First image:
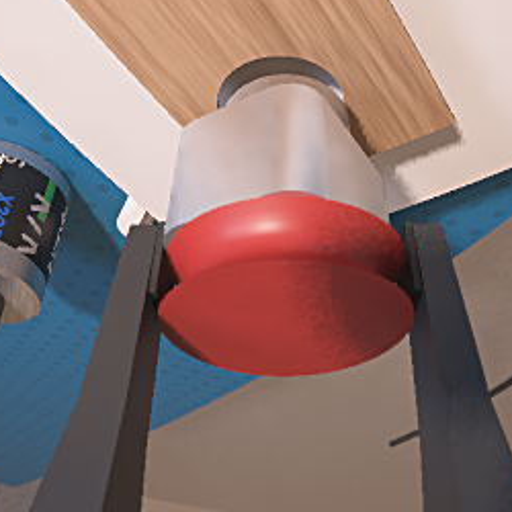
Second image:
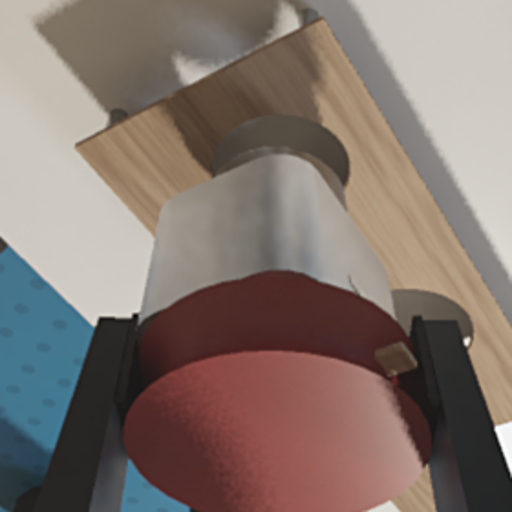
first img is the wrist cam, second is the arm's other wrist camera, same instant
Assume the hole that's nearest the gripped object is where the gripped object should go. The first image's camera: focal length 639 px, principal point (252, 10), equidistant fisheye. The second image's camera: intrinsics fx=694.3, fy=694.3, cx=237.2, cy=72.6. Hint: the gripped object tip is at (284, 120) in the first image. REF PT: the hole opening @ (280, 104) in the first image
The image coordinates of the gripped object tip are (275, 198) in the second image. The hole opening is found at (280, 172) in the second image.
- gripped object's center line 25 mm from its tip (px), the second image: (275, 284)
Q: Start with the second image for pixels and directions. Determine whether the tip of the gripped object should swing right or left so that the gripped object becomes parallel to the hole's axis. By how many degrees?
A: left, 1°
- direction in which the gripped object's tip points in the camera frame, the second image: [0.05, -0.53, 0.85]
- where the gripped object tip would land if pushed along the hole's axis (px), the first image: (285, 99)
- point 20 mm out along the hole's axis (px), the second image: (282, 231)
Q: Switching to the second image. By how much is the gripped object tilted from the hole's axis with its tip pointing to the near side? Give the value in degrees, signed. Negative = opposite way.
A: 1
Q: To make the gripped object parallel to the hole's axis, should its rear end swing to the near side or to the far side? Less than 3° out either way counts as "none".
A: none
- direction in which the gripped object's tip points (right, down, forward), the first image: [0.03, -0.56, 0.83]
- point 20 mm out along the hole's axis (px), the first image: (279, 162)
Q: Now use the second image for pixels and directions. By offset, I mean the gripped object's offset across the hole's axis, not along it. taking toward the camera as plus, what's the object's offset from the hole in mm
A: -2 mm
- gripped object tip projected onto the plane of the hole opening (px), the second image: (274, 178)
